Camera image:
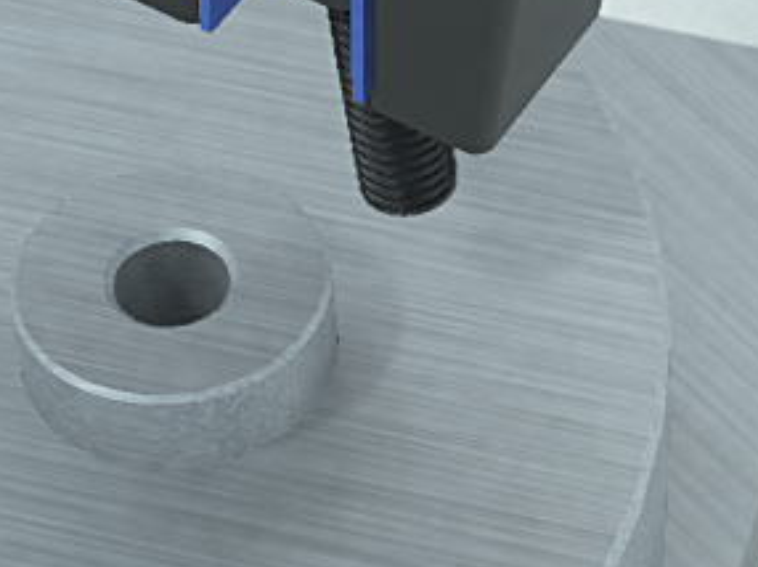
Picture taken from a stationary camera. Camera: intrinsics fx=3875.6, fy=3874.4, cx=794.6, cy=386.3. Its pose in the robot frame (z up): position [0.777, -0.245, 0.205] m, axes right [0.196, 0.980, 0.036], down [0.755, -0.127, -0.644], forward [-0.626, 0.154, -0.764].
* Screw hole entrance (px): [170, 277]
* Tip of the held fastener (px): [409, 184]
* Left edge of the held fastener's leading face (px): [360, 191]
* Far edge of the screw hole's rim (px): [168, 234]
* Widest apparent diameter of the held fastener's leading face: 98 px
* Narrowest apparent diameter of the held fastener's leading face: 67 px
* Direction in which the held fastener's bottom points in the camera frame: [0.05, 0.68, 0.73]
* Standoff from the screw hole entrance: 2.8 mm
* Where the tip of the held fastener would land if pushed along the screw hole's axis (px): [411, 216]
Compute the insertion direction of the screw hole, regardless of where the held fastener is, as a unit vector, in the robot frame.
[0.00, 0.00, -1.00]
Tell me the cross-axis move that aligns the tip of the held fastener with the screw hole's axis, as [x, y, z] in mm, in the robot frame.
[2.5, -14.5, 0.0]
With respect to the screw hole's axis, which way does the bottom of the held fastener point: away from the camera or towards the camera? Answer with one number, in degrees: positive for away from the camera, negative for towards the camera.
-3
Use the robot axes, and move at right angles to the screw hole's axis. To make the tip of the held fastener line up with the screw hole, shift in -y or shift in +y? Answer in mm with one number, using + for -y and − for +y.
14.5
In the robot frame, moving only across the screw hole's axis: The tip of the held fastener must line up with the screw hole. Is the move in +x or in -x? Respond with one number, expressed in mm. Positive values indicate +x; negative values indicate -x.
2.5
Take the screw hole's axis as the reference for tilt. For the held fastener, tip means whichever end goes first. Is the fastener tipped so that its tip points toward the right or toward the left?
Its tip points toward the right.
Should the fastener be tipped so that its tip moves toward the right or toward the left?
Its tip should move toward the left.
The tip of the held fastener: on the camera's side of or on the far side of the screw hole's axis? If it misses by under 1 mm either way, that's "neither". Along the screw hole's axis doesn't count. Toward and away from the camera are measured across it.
Far side
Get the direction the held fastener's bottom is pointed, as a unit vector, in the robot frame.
[0.06, 0.07, -1.00]
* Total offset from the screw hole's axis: 14.8 mm
